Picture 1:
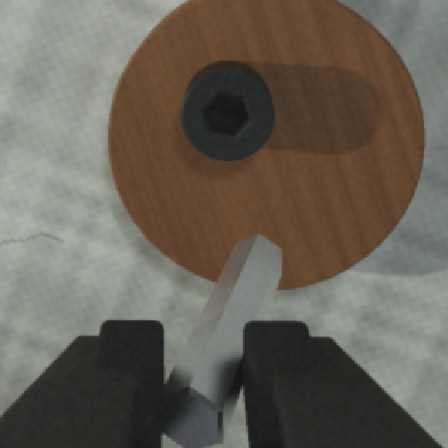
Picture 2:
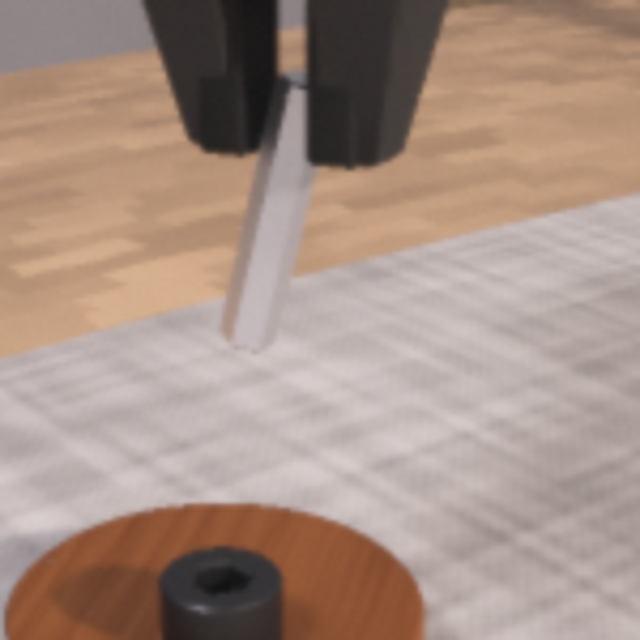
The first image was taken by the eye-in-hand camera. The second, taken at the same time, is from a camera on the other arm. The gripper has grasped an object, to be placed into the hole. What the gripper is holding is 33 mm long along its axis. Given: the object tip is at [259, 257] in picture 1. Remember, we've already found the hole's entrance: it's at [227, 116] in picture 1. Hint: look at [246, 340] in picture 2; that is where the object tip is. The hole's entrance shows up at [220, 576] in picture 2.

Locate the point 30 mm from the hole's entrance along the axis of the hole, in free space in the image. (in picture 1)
[226, 175]
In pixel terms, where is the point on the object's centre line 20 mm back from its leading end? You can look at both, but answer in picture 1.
[223, 342]
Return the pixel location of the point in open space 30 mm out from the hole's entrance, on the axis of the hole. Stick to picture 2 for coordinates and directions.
[215, 342]
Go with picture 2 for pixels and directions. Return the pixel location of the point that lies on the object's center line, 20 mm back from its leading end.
[282, 186]
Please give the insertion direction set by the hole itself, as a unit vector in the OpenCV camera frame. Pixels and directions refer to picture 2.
[-0.02, 0.85, 0.52]
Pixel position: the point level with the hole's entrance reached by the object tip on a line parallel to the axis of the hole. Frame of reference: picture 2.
[248, 524]
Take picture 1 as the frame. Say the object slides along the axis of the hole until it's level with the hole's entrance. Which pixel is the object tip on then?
[253, 192]
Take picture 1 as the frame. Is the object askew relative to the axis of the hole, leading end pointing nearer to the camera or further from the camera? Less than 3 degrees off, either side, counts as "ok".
ok
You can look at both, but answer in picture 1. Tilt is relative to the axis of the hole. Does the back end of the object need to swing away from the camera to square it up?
No
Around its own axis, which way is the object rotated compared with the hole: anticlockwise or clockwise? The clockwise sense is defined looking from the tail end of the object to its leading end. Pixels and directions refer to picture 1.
clockwise
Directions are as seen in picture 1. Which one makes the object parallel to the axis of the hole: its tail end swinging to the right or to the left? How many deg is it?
13 degrees right
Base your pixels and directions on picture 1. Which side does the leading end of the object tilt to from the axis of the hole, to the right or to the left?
right
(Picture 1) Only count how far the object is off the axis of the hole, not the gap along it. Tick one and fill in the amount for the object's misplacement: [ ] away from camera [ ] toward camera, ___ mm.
Away from camera, 12.6 mm
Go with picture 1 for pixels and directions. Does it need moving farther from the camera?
No.
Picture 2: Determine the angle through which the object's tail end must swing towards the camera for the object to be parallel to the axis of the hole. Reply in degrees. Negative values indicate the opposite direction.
-5
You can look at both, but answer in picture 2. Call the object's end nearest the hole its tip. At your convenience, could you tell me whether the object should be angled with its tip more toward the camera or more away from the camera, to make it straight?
Toward
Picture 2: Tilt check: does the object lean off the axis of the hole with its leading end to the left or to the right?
left
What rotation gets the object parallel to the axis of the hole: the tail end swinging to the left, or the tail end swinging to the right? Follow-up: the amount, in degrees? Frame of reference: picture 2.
12 degrees left
